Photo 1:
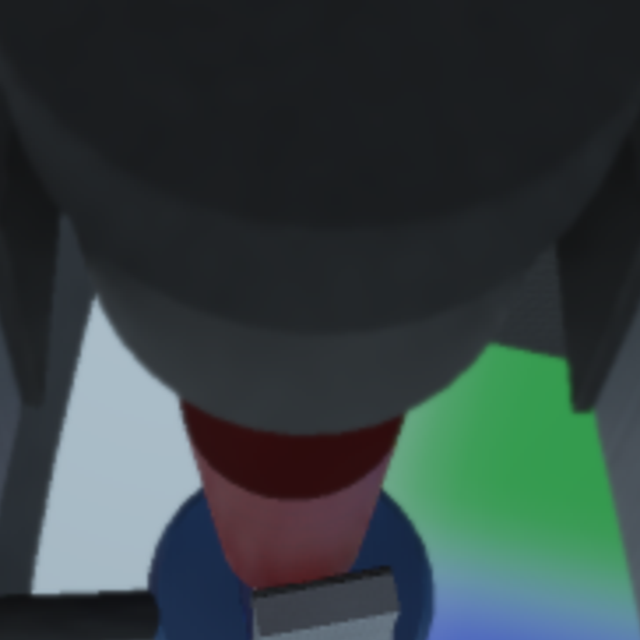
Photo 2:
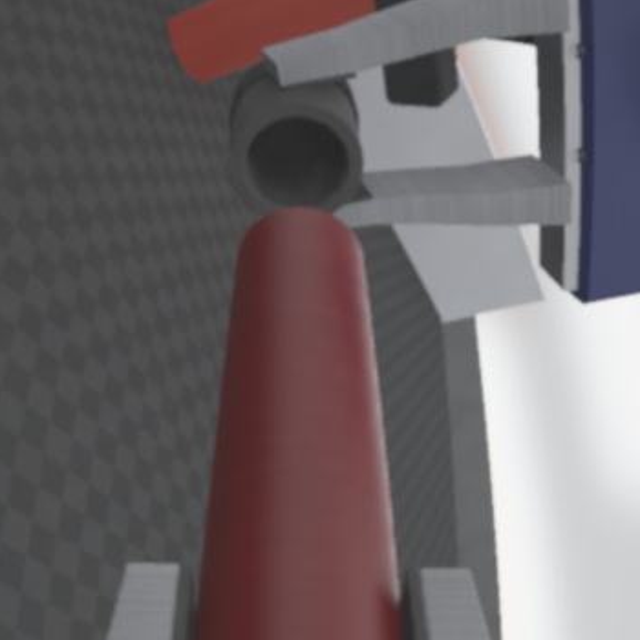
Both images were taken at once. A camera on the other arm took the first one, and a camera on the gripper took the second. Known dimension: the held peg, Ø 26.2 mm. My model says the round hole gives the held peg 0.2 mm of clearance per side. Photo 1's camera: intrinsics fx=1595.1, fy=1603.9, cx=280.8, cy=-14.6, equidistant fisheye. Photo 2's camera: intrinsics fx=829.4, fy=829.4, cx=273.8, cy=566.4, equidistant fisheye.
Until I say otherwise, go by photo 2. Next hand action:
It's lined up and straight, so slide it straight in.
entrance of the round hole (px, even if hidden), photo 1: [305, 215]
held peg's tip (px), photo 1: [293, 386]
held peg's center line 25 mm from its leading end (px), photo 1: [293, 430]
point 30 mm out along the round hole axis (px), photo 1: [297, 321]
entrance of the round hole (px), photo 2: [296, 165]
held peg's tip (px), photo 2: [299, 262]
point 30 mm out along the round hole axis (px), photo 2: [297, 210]
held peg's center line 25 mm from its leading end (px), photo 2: [299, 328]
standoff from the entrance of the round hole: 55.8 mm
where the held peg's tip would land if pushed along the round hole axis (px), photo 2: [295, 165]
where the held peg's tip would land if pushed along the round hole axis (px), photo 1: [308, 214]
